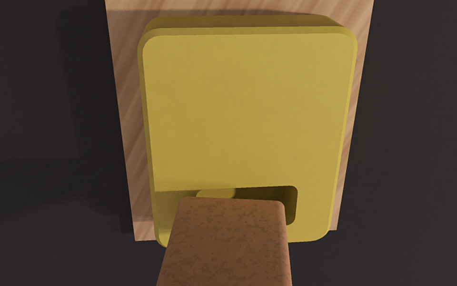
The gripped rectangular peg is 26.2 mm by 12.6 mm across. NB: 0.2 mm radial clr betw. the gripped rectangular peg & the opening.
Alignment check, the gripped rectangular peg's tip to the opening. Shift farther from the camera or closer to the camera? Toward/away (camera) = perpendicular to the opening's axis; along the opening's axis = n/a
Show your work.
Tip at (231, 216), opening at (247, 208)
Gap along the axis ≈ 3.1 mm
Pushed straight in, it lands at (230, 208)
Its miss has a component of 2.4 px closer to the camera
Scale that way ≈ 3.09 px/mm
Offset = 2.4 / 3.09 = 0.8 mm
So: Farther
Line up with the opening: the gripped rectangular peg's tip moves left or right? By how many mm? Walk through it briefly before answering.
Tip at (231, 216), opening at (247, 208)
Gap along the axis ≈ 3.1 mm
Pushed straight in, it lands at (230, 208)
Its miss has a component of 16.7 px left
Scale that way ≈ 3.82 px/mm
Offset = 16.7 / 3.82 = 4.4 mm
So: Right, 4.4 mm
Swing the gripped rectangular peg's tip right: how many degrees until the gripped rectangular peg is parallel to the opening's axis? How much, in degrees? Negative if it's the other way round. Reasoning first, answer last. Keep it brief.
Tip at (231, 216)
20 mm back along its center line: (226, 275)
If it were straight, that would be at (240, 274)
The difference has a component of 14.1 px left
At about 4.72 px/mm, that's 14.1 / 4.72 = 3.0 mm
Its rear end leans asin(3.0 / 20) = 9° that way, so its tip points right
So: -9
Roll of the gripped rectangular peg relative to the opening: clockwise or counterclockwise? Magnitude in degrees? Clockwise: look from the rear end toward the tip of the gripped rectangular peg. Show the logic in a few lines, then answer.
Across its tip, its midline runs from (184, 213) to (278, 218)
Matched to the opening, that would run from (184, 214) to (278, 218)
So it's rolled about 0°
So: 0 degrees
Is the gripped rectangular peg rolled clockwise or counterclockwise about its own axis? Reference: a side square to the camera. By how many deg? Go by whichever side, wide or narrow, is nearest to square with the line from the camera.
Counterclockwise, 3 degrees
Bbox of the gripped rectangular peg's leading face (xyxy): [183, 197, 280, 234]
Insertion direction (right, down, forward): [-0.09, -0.46, 0.88]
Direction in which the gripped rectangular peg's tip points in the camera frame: [0.06, -0.47, 0.88]
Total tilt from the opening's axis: 9 degrees
